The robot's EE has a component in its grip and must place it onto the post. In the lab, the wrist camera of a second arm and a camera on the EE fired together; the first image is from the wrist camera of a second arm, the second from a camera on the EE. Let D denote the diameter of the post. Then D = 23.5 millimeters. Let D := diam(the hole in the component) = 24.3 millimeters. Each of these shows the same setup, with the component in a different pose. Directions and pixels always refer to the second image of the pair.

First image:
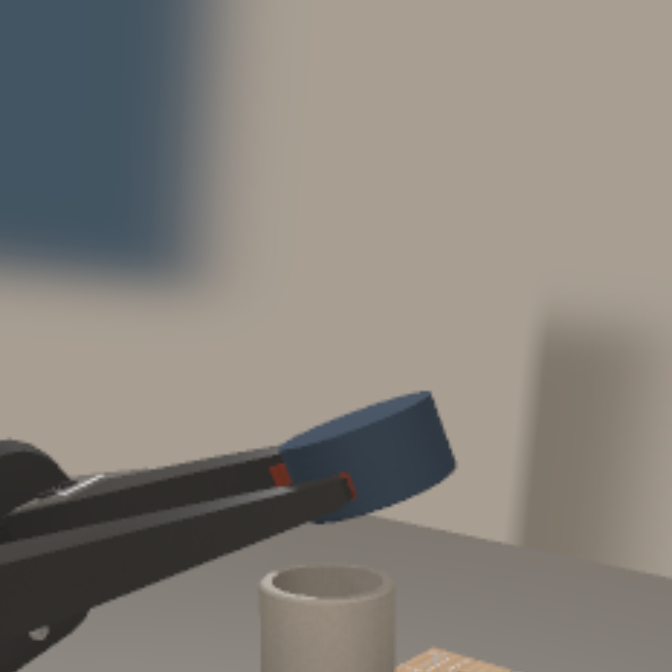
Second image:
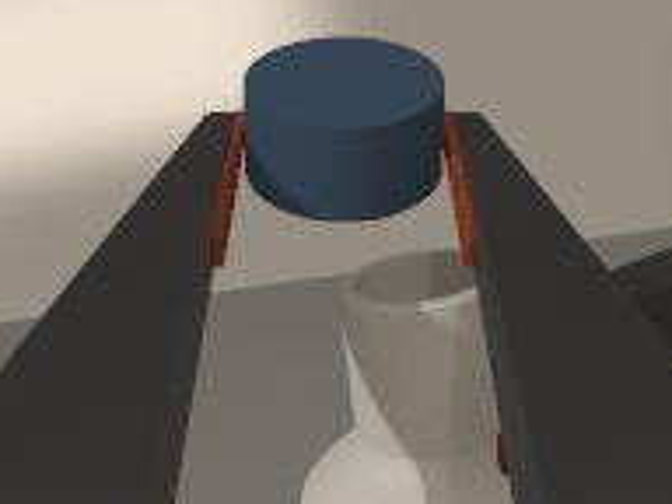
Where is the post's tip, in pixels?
[421, 275]
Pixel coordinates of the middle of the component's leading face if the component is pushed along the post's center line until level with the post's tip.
[358, 269]

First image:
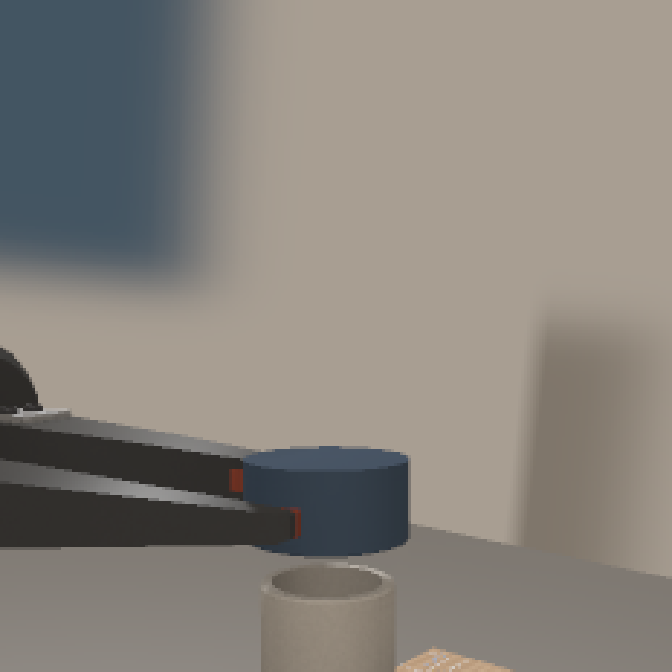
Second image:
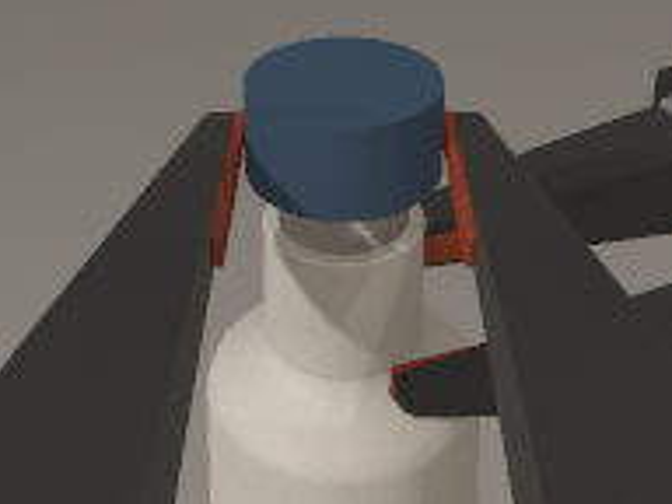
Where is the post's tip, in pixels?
[343, 214]
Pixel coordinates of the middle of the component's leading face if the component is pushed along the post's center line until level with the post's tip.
[343, 214]

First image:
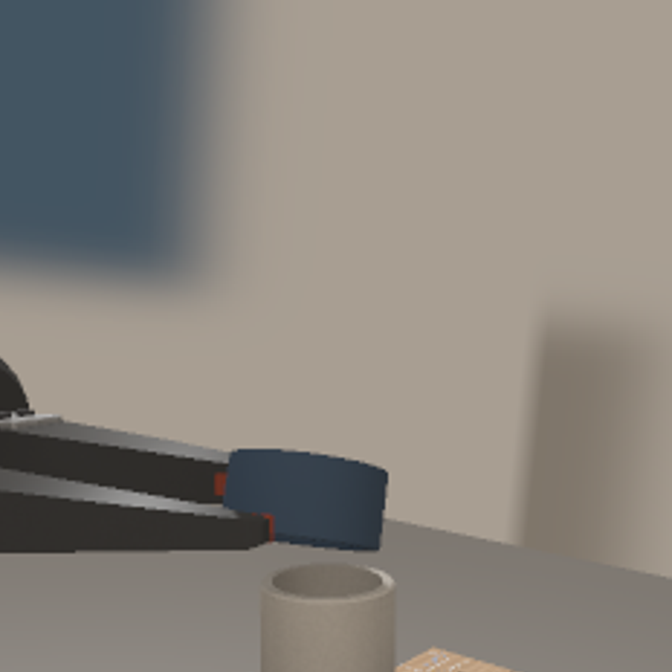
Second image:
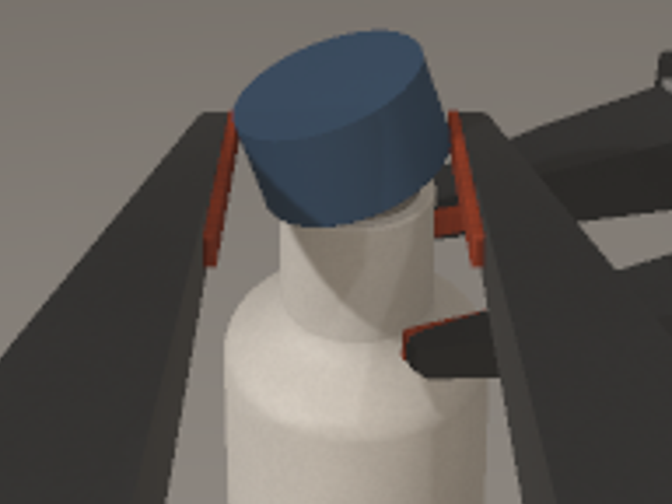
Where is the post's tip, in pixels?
[356, 183]
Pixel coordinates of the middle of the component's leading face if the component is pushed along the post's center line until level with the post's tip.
[357, 204]
